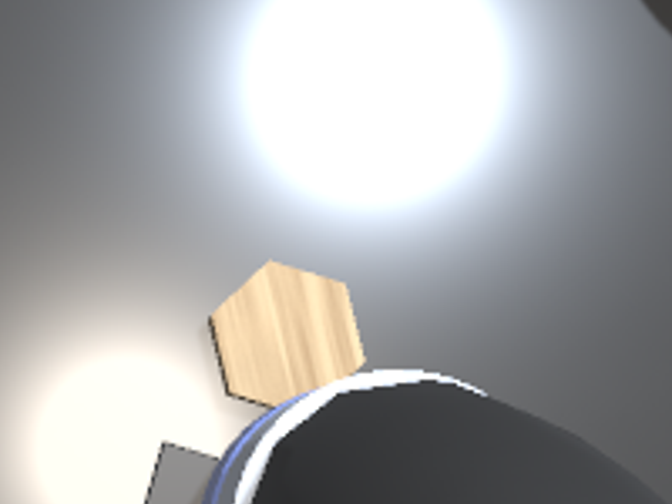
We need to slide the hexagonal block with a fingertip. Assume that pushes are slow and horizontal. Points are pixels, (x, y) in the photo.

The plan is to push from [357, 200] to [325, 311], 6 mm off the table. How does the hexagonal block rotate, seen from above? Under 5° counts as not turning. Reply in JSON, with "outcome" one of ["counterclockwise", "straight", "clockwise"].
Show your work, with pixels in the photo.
In the photo, it goes mostly down.
The center of mass is at [285, 339].
The push's line passes right of the center of mass.
Pushing down, right of the center of mass, turns it clockwise.
Answer: {"outcome": "clockwise"}
